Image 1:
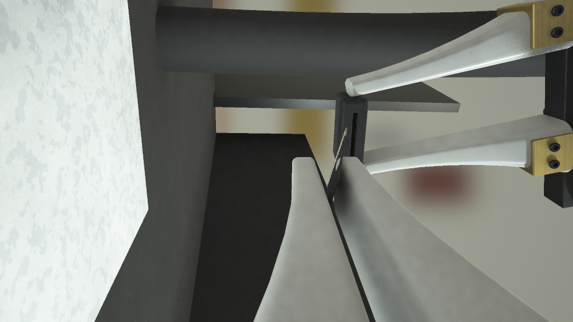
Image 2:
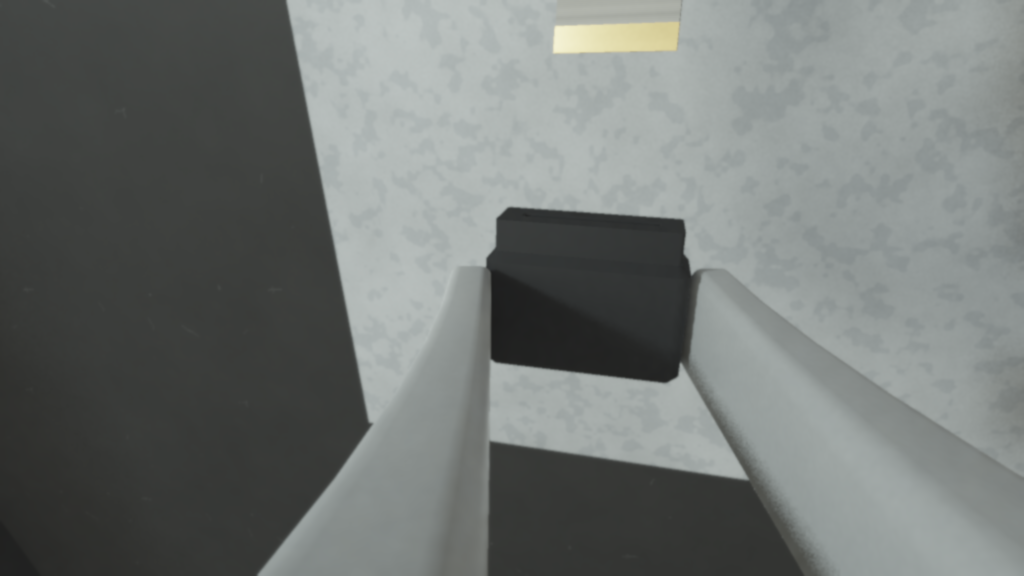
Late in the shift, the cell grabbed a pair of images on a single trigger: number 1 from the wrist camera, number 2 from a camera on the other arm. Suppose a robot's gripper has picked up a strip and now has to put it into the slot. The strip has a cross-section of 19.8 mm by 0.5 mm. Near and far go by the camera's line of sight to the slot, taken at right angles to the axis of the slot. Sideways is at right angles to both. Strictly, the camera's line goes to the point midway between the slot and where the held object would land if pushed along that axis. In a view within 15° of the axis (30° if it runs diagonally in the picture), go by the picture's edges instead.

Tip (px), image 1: (337, 152)
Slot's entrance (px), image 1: (353, 137)
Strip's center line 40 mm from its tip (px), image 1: (328, 200)
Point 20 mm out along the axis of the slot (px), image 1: (360, 151)
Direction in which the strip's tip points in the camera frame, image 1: [0.19, -0.33, 0.92]
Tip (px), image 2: (612, 51)
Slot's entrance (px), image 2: (591, 219)
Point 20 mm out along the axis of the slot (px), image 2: (600, 85)
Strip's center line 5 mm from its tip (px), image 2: (615, 17)
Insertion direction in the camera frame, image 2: [-0.02, 0.94, 0.34]
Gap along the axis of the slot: 24.7 mm
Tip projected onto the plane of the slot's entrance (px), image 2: (601, 207)
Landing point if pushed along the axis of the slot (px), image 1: (332, 134)

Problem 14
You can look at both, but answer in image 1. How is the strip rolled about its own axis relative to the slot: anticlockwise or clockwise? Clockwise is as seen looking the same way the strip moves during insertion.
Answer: Clockwise

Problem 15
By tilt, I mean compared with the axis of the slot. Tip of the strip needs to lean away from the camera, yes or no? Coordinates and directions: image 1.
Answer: No

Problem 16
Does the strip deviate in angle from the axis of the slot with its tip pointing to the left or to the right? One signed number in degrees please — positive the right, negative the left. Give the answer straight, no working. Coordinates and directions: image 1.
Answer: 8

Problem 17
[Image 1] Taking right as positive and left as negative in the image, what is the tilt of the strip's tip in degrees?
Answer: 8°

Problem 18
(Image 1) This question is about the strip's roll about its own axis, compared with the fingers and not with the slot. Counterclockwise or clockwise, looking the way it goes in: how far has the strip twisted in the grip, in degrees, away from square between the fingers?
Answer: clockwise, 14 degrees

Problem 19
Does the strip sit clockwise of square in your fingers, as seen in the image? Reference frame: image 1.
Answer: Yes

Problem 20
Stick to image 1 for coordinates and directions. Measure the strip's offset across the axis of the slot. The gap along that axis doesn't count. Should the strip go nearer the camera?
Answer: No

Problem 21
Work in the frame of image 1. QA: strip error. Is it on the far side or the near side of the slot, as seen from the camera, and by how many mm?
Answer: Near side, 4.6 mm

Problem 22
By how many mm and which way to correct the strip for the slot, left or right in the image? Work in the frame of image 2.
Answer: 1.6 mm left
